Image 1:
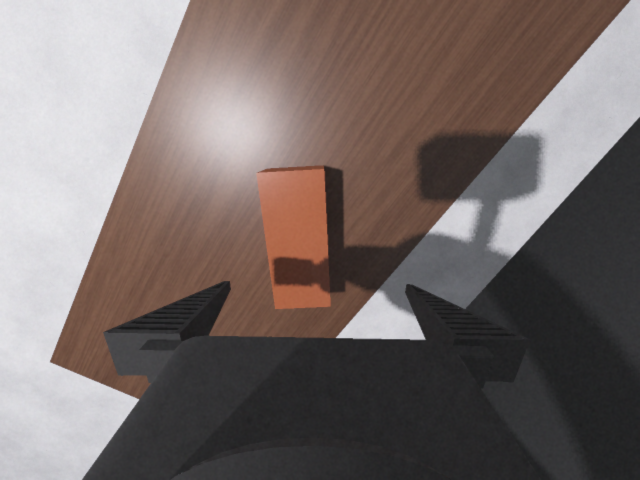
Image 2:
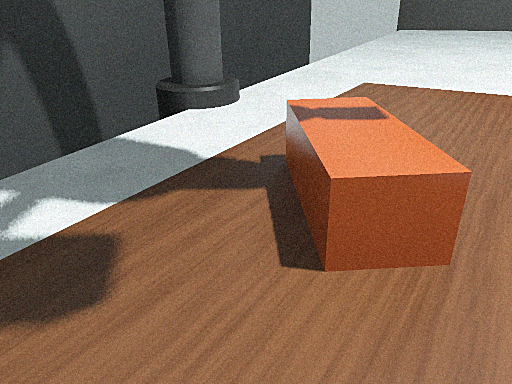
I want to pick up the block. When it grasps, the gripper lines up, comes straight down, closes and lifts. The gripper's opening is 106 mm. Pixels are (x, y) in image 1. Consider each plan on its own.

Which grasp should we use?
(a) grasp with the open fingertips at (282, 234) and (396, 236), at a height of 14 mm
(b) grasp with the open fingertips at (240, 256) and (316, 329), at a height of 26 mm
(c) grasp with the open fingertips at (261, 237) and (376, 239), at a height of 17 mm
(c)
